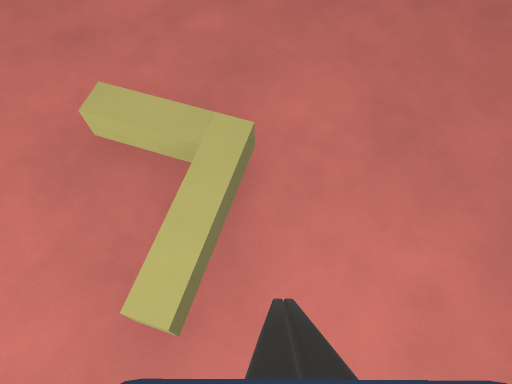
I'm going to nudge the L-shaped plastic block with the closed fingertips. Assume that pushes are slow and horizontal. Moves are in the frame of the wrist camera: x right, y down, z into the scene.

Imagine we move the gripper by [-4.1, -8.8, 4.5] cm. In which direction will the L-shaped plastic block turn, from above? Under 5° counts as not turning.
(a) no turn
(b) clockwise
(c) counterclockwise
c
